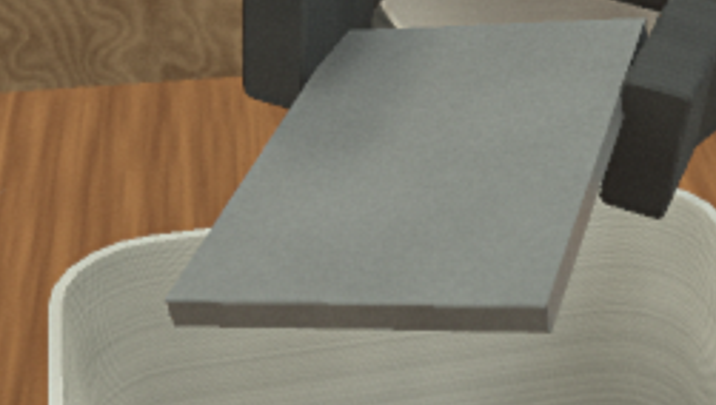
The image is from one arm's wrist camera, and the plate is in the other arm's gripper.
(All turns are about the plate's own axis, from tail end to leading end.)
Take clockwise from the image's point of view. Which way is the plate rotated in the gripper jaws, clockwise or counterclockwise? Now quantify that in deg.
16 degrees counterclockwise
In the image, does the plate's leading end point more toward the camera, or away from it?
Toward
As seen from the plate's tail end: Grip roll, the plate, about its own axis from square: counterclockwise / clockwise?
Clockwise
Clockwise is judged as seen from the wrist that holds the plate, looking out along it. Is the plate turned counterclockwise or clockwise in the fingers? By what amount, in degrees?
16 degrees clockwise
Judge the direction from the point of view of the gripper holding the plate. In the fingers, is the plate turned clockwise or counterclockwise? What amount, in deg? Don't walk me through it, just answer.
16 degrees clockwise
